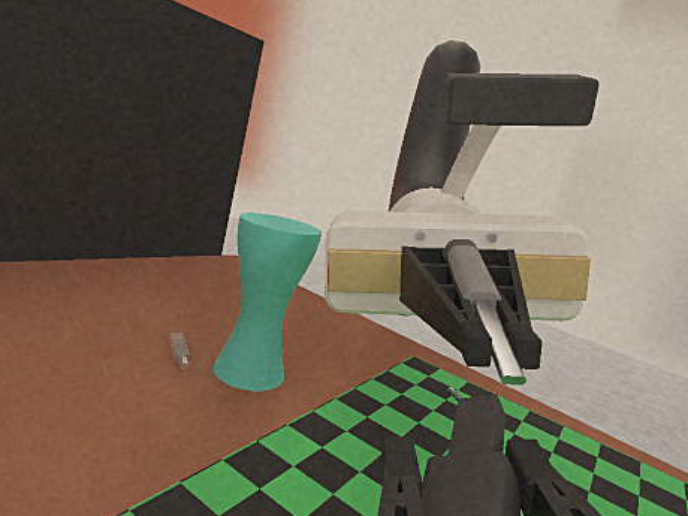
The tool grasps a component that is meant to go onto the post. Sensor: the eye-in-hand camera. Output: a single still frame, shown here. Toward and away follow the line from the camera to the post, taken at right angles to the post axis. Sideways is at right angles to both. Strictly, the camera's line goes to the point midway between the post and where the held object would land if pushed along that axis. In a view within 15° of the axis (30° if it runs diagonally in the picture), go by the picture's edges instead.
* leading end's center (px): (481, 406)
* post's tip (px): (513, 380)
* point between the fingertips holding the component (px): (458, 453)
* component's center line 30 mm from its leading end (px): (469, 497)
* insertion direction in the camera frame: [0.08, -0.37, 0.93]
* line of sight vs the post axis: 41°
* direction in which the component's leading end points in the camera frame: [0.35, -0.35, 0.87]
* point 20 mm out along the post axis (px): (535, 435)
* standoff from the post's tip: 3.6 mm
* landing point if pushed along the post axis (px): (479, 397)

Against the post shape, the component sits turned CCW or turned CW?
CCW

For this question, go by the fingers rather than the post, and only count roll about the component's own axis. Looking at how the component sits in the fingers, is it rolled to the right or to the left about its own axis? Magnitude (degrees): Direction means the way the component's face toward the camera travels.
left, 26°

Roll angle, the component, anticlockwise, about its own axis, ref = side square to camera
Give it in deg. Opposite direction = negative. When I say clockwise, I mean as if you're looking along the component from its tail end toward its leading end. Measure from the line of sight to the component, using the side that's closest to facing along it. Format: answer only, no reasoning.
25

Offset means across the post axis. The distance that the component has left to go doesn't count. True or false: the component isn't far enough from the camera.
False

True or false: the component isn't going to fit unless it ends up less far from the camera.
True

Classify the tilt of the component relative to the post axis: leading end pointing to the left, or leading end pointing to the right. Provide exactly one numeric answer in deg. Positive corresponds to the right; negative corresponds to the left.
15

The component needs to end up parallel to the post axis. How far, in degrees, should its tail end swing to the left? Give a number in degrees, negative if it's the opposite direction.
-15
